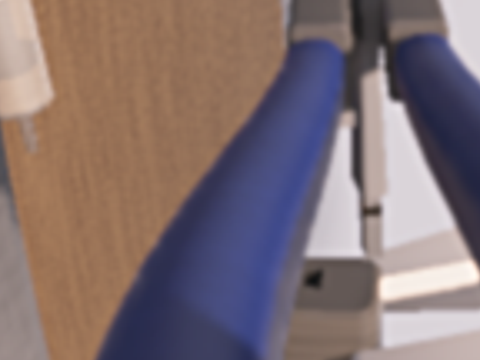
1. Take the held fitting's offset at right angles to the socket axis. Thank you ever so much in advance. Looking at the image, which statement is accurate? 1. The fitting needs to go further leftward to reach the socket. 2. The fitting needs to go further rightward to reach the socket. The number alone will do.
1

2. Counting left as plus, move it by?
9.3 mm

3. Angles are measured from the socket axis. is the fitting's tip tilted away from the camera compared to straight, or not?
no

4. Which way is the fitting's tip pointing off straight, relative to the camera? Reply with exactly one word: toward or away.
toward

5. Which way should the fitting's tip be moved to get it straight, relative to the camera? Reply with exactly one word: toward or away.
away
